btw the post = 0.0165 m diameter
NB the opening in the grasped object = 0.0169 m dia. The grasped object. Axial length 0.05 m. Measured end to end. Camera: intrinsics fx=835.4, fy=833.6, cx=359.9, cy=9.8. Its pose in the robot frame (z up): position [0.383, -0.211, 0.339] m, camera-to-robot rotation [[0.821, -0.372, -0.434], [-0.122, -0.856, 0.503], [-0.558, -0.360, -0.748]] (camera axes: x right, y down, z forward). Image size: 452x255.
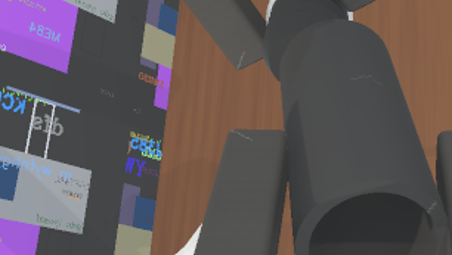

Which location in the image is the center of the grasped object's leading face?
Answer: x=335, y=69
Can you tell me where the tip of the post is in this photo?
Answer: x=303, y=61
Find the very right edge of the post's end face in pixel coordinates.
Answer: x=336, y=65
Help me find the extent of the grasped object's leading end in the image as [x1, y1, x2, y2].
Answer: [279, 18, 390, 117]
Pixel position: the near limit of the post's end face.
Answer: x=306, y=30
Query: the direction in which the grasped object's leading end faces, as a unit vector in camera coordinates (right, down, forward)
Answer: [-0.13, -0.40, 0.91]
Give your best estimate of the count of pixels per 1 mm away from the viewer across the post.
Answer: 4.7
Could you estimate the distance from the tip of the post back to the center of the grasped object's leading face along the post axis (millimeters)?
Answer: 3.9 mm
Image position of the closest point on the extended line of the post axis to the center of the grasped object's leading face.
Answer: x=301, y=70
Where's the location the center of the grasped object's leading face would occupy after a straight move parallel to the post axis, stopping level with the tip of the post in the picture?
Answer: x=336, y=59
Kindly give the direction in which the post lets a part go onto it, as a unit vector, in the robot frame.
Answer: [-0.24, 0.80, -0.54]
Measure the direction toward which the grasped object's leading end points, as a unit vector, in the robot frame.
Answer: [-0.35, 0.81, -0.47]
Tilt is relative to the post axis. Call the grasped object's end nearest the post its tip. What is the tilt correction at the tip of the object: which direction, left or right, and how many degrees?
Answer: Right, 7.5°
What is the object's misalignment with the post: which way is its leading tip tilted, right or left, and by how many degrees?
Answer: Left, 7.5 degrees
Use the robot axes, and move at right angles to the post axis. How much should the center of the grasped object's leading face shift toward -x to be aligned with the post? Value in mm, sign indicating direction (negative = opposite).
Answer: 5.3
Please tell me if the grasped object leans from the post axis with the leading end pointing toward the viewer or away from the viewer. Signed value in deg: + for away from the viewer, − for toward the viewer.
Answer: 1.0
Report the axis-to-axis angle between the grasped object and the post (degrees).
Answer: 7.5 degrees
